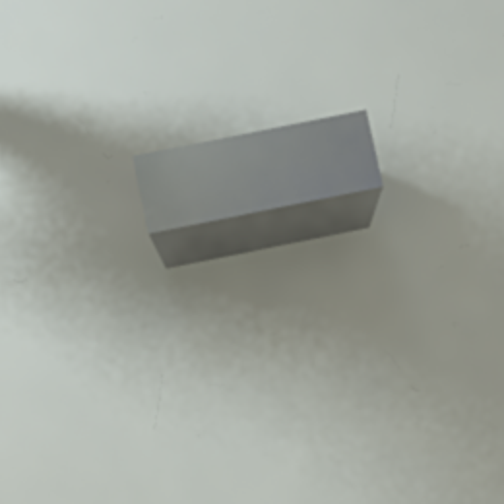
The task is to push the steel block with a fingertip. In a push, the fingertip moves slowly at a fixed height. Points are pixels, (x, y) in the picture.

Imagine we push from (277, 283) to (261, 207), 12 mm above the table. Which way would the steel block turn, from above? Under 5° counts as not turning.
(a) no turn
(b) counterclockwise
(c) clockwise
a

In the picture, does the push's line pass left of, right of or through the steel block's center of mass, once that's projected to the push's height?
Through it

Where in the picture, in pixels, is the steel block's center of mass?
(259, 194)
